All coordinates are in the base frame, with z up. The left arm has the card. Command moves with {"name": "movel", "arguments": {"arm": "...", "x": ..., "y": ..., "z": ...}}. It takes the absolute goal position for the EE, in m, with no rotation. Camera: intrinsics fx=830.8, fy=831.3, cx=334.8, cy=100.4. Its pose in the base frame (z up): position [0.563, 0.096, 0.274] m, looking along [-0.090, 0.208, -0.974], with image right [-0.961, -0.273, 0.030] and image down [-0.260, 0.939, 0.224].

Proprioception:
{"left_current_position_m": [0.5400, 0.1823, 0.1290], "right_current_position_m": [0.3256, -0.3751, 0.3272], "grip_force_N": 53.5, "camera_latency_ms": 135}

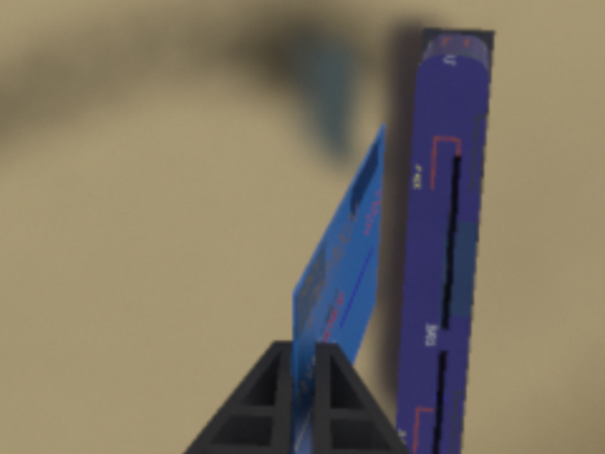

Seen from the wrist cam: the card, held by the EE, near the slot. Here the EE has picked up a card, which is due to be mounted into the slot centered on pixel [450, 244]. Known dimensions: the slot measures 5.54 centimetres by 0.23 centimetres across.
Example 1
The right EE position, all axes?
[0.3256, -0.3751, 0.3272]

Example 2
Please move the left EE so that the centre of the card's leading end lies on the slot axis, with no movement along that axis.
{"name": "movel", "arguments": {"arm": "left", "x": 0.5177, "y": 0.1911, "z": 0.1330}}

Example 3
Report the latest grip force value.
53.5 N

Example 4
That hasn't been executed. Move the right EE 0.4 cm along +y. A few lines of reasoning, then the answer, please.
Now at [0.3256, -0.3751, 0.3272]
Move by [0.0000, 0.0040, 0.0000]
x: 0.3256 + 0.0000 = 0.3256
y: -0.3751 + 0.0040 = -0.3711
z: 0.3272 + 0.0000 = 0.3272
So: {"name": "movel", "arguments": {"arm": "right", "x": 0.3256, "y": -0.3711, "z": 0.3272}}
